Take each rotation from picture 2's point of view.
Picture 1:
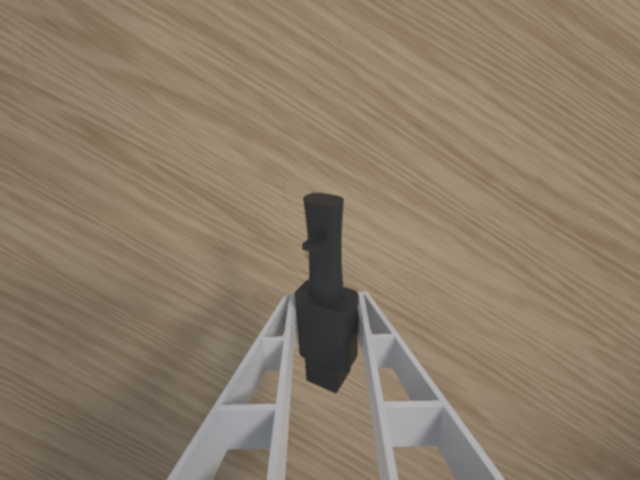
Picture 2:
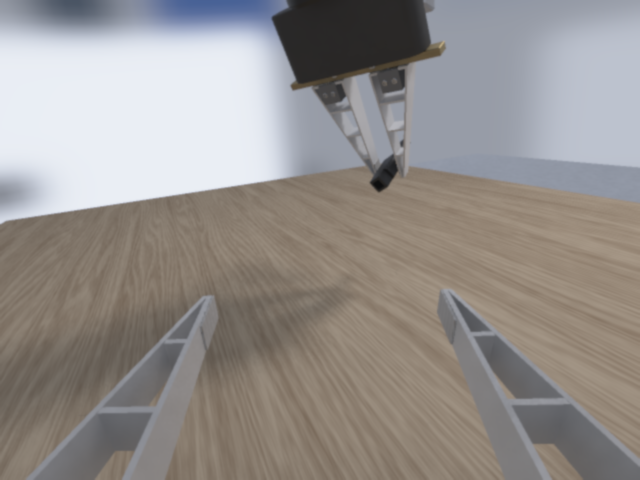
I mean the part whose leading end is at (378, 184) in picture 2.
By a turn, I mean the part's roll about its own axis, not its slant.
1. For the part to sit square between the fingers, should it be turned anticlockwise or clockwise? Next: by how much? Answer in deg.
Clockwise, 29°
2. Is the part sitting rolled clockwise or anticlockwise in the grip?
Anticlockwise
